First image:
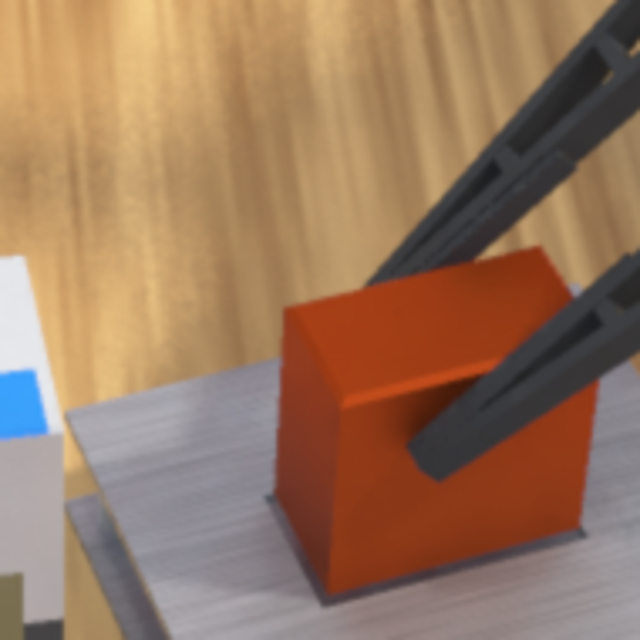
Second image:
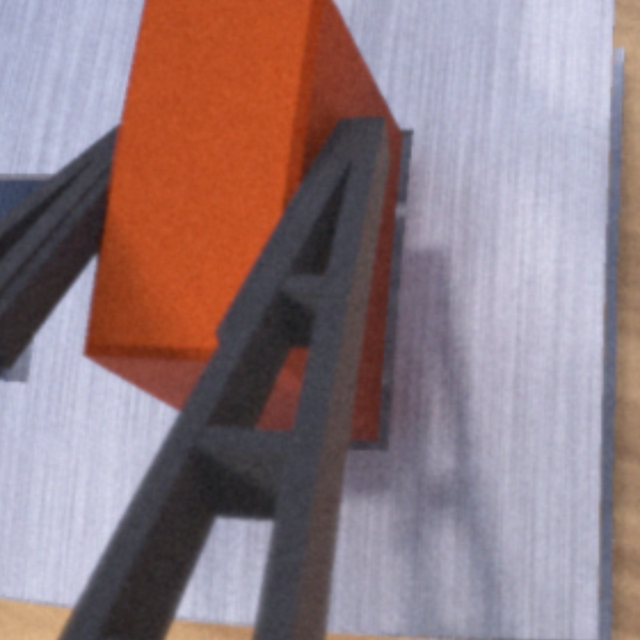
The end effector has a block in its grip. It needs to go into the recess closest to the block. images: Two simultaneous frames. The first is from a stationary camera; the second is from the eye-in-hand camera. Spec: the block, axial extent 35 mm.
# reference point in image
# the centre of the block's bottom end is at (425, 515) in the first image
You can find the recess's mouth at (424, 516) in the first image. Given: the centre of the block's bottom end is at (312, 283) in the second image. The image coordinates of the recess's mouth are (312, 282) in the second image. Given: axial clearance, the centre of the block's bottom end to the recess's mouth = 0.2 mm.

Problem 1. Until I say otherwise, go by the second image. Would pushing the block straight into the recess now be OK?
Yes. It's lined up and straight, so push it straight in.
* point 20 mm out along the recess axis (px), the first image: (435, 407)
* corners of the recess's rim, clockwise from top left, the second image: (249, 130), (413, 129), (388, 451), (212, 442)
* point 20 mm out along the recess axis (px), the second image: (255, 220)
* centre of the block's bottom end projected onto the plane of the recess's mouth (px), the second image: (313, 283)
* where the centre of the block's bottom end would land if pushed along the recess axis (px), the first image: (425, 516)
